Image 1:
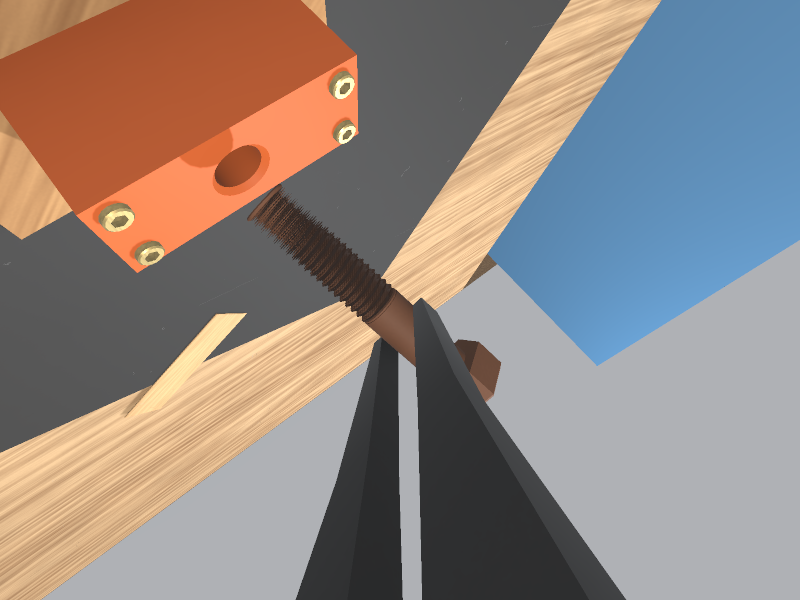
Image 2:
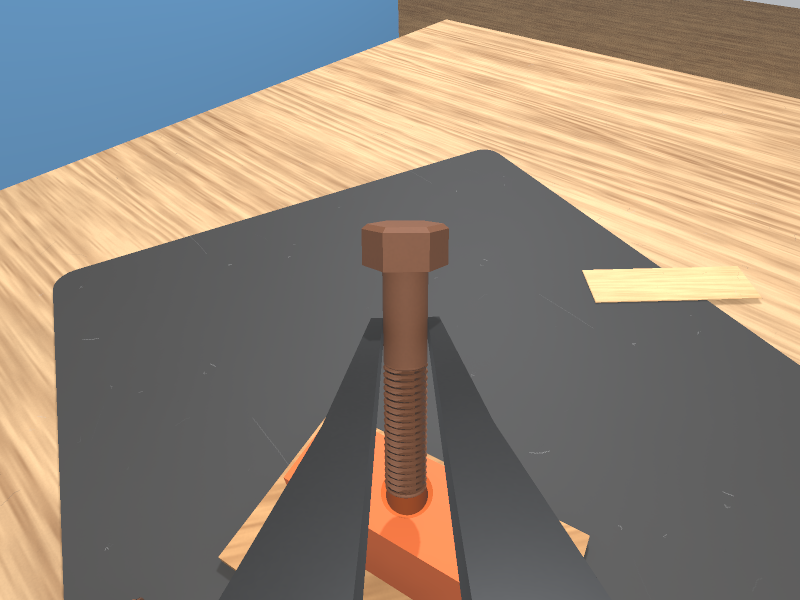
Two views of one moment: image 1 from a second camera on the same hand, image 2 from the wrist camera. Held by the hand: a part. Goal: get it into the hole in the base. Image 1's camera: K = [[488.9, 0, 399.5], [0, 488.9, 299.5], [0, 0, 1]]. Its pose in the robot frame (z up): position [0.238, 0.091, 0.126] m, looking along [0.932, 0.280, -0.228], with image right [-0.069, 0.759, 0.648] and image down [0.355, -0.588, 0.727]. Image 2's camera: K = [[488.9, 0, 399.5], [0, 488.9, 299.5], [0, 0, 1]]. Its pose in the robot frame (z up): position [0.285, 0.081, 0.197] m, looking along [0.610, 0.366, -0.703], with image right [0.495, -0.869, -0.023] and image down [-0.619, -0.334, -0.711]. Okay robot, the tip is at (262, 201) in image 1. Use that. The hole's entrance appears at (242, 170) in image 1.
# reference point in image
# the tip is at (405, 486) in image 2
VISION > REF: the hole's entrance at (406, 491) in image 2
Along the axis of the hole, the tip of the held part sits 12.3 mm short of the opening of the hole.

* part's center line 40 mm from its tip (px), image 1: (386, 311)
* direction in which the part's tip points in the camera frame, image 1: [-0.71, -0.65, -0.28]
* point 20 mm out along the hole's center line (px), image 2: (406, 460)
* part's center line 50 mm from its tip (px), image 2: (405, 317)
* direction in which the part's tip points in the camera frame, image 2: [0.00, 0.97, 0.25]
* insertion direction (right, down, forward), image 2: [0.02, 0.71, 0.70]
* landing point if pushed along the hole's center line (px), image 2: (406, 504)
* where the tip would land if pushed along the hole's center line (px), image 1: (232, 165)
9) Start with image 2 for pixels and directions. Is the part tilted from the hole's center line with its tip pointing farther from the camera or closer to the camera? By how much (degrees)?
closer, 30°
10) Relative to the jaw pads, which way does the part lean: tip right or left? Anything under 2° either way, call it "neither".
neither
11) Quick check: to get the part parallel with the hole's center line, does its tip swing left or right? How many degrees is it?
right, 1°
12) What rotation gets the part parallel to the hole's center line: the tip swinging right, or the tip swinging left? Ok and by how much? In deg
right, 1°
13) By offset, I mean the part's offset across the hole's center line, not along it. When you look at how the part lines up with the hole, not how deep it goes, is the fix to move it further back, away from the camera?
Yes
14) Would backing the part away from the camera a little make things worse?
No
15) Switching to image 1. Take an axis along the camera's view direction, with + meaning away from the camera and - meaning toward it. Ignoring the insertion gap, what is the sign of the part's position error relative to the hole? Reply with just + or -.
-
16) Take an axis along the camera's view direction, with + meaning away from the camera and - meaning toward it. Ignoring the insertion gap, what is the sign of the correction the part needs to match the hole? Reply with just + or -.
+
